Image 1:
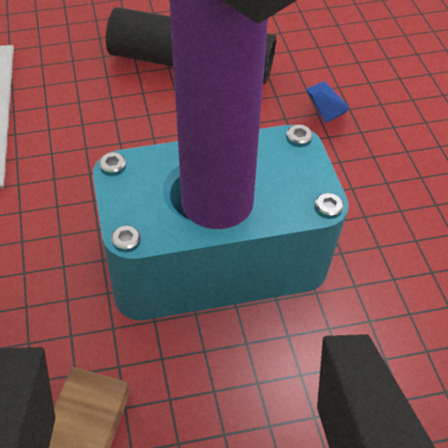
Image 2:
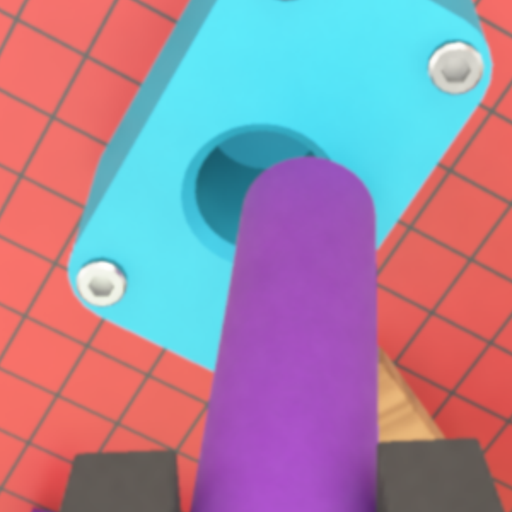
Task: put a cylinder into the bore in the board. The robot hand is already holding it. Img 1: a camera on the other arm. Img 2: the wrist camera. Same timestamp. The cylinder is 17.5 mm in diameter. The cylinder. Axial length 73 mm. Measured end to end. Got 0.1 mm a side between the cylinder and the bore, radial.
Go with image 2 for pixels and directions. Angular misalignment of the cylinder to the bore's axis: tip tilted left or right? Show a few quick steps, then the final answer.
Tip at [309, 217]
50 mm back along its center line: [290, 446]
If it were straight, that would be at [312, 446]
The difference has a component of 22.5 px left
At about 10.07 px/mm, that's 22.5 / 10.07 = 2.2 mm
Its rear end leans asin(2.2 / 50) = 3° that way, so its tip points right
=> Right

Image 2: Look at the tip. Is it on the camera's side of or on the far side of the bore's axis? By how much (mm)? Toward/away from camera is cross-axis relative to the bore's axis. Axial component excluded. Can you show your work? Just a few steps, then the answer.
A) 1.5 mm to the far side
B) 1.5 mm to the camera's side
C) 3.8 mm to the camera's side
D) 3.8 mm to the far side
Image 2: tip at [309, 217], bore at [261, 197]
Image 1: tip at [217, 201], bore at [204, 190]
Let g be the gap along the axis, d the offset away from image 2's camera, and s the offset to the right in image 2
s ≈ 6.3 mm
In image 2 it looks 2.3 mm out along the axis: 0.44 g + 0.9 d - 0.03 s = 2.3
In image 1 it looks -2.6 mm out along the axis: 0.65 g - 0.52 d - 0.56 s = -2.6
Solving: g = 2.6 mm, d = 1.5 mm
=> A
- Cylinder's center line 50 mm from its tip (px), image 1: [219, 17]
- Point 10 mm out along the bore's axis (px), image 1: [205, 162]
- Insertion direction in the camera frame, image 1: [0.02, 0.58, 0.82]
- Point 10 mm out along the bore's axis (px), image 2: [259, 233]
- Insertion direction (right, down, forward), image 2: [0.03, -0.47, 0.88]
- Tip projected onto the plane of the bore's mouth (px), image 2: [308, 209]
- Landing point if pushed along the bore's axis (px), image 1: [217, 207]

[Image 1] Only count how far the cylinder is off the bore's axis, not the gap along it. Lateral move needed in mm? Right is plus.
-3.2 mm

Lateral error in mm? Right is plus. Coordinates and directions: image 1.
3.2 mm
